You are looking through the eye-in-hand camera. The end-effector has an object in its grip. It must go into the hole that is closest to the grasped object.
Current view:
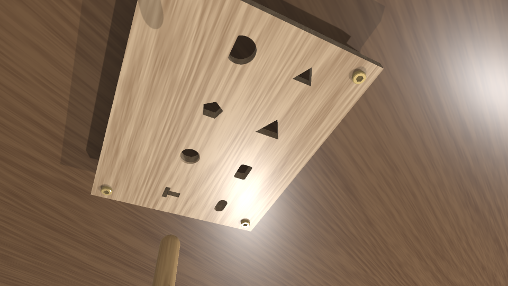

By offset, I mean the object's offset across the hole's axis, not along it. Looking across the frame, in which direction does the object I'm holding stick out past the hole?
To the left.
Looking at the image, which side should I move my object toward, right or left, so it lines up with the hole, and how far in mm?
Right, 2.0 mm
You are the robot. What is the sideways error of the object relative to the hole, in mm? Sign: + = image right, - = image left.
-2.0 mm
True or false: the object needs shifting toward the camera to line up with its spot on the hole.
False
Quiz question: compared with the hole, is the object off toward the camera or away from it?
Toward it
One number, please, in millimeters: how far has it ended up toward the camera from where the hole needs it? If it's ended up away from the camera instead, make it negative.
+2.6 mm
